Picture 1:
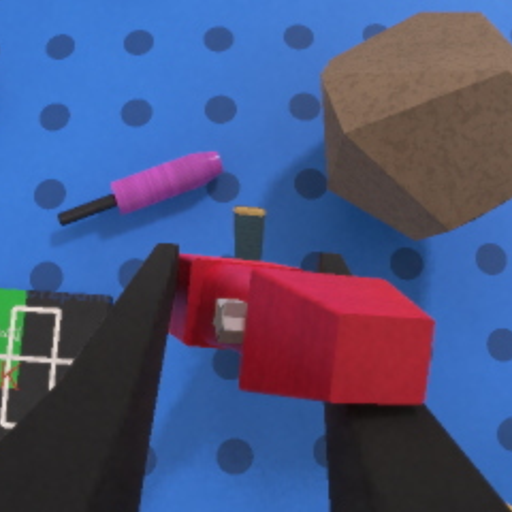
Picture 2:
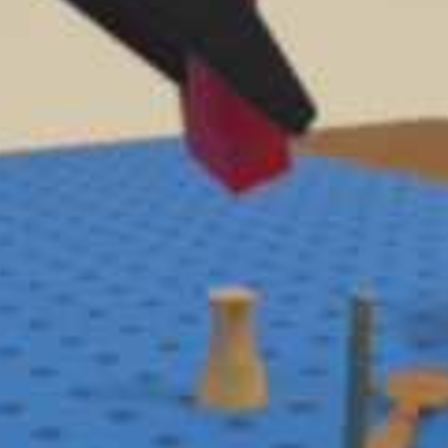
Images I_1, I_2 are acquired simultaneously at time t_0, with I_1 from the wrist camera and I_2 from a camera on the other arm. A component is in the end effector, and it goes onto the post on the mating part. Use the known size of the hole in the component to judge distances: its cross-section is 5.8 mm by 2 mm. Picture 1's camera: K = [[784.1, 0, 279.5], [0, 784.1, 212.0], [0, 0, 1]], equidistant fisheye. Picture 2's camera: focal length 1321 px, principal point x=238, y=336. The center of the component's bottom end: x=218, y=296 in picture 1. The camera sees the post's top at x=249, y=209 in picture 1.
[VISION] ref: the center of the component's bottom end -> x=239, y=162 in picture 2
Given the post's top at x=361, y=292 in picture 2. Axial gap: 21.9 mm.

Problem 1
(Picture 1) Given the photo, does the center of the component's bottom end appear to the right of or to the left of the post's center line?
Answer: left
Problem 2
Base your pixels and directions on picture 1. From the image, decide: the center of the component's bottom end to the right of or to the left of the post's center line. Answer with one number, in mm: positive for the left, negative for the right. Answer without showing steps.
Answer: 4.7
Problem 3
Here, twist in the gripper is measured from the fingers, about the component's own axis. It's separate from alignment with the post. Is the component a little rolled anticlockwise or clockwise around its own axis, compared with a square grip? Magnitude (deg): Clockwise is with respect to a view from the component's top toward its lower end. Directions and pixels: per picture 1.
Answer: 3° clockwise
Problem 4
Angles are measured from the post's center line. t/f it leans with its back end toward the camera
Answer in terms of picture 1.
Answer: true
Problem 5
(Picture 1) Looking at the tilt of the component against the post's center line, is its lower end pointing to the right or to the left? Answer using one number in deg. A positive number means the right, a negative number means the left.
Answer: -17
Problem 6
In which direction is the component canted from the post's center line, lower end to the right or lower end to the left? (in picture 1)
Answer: left
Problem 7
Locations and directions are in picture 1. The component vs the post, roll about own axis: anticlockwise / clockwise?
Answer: anticlockwise
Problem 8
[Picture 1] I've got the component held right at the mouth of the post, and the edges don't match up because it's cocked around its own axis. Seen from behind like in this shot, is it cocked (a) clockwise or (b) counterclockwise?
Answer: b
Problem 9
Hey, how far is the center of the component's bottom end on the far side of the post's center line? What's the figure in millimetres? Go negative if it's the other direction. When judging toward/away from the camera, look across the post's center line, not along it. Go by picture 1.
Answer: -20.6
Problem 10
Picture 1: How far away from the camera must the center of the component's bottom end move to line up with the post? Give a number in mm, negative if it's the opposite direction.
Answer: 20.6
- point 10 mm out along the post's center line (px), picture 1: x=250, y=186
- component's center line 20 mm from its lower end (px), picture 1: x=270, y=316
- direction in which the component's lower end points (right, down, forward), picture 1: [-0.35, -0.01, 0.94]
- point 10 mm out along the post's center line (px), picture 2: x=363, y=230
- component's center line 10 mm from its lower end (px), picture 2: x=231, y=105
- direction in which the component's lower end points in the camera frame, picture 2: [0.11, 0.72, 0.69]
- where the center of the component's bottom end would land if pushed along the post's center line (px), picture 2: x=237, y=304
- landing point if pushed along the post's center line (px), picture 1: x=222, y=331
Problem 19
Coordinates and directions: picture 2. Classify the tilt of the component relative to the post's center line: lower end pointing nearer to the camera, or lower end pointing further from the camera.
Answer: further
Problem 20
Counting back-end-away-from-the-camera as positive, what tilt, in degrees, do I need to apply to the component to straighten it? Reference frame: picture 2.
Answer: 27 degrees
